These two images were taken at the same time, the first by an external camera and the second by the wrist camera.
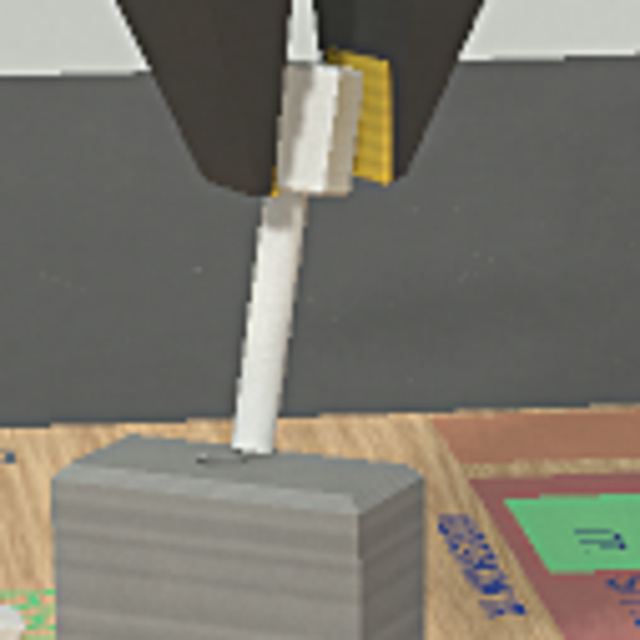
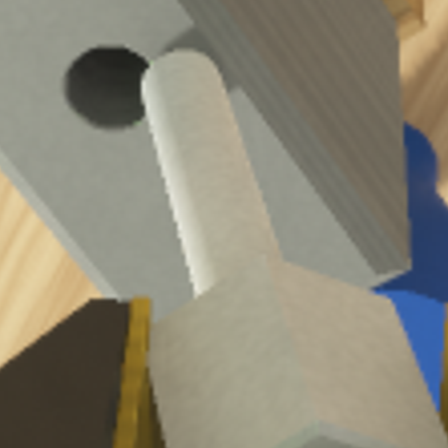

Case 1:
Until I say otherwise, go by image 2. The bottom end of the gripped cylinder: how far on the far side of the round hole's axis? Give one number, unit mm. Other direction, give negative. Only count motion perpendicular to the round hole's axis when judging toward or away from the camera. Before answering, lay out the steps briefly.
Image 2: tip at (181, 86), round hole at (111, 88)
Image 1: tip at (252, 448), round hole at (222, 460)
Let g be the gap along the axis, d the offset away from image 2's camera, and s the offset to the right in image 2
s ≈ 4.9 mm
In image 2 it looks -1.0 mm out along the axis: 0.49 g + 0.87 d - 0.03 s = -1.0
In image 1 it looks 1.5 mm out along the axis: 0.97 g - 0.24 d + 0.09 s = 1.5
Solving: g = 0.7 mm, d = -1.4 mm
Final answer: -1.4

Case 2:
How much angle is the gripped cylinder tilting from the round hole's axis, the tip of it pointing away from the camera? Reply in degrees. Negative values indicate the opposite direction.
3

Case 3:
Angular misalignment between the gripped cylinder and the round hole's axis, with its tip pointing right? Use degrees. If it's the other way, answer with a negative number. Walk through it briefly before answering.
Tip at (181, 86)
30 mm back along its center line: (251, 317)
If it were straight, that would be at (153, 330)
The difference has a component of 95.0 px right
At about 16.81 px/mm, that's 95.0 / 16.81 = 5.7 mm
Its tail end leans asin(5.7 / 30) = 11° that way, so its tip points left
Final answer: -11
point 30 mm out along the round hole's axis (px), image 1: (217, 240)
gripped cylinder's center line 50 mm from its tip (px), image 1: (302, 80)
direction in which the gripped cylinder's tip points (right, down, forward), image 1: [-0.15, 0.97, 0.20]
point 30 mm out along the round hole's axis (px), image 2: (71, 331)
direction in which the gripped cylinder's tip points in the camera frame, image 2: [-0.16, -0.55, 0.82]
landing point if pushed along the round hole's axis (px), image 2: (181, 81)
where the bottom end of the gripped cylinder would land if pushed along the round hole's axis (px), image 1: (252, 453)
